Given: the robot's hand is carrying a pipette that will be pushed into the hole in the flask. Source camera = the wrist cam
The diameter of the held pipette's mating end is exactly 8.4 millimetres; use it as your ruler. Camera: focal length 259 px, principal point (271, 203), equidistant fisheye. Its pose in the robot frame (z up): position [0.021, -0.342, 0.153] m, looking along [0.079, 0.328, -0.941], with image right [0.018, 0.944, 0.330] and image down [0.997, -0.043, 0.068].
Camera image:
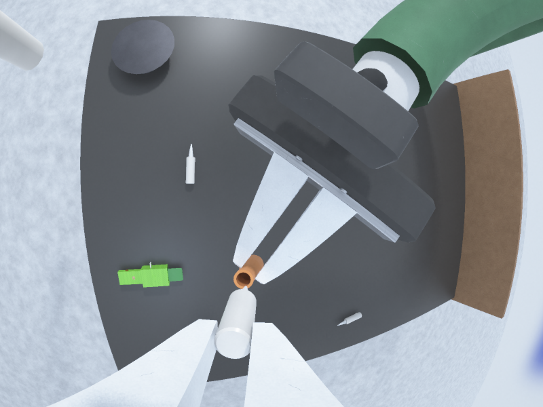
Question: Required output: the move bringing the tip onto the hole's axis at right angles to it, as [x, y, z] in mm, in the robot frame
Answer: [-3.5, -1.8, -1.4]
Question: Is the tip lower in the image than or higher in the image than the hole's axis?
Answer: lower
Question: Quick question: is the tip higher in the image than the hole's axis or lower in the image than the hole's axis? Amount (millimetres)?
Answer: lower, 3.5 mm
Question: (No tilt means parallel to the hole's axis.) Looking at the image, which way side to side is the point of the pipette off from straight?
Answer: Left
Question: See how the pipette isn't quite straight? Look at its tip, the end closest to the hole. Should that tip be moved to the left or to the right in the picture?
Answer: Right
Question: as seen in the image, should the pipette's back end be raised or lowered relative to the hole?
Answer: it should be raised.
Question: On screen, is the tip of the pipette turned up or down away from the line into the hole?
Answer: up
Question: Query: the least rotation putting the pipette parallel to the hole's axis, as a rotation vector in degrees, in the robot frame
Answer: [2, -7, -2]
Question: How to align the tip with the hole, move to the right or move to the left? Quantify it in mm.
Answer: left, 2.3 mm
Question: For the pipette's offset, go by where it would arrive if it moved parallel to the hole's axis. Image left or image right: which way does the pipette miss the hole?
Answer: Image right
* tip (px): (245, 287)
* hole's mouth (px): (243, 279)
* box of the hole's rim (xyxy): [236, 272, 250, 286]
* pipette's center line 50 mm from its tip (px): (236, 326)
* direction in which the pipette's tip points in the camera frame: [-0.02, -0.02, 1.00]
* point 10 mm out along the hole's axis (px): (241, 282)
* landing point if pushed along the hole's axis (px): (247, 284)
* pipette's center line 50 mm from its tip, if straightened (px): (231, 313)
